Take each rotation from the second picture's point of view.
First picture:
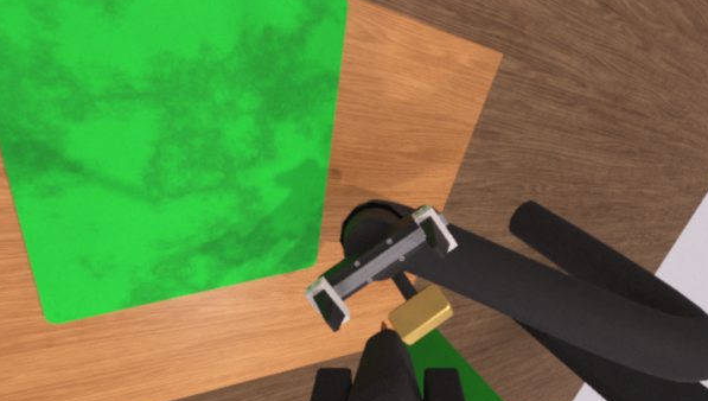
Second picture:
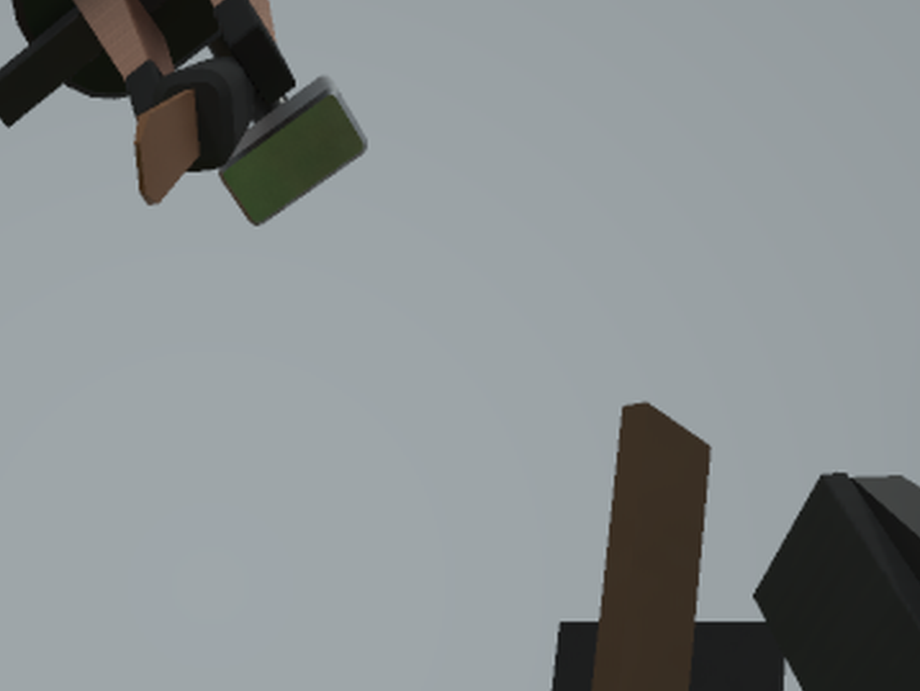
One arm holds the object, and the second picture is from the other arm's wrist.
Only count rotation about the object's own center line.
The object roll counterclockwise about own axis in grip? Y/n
No
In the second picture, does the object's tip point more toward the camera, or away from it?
Toward
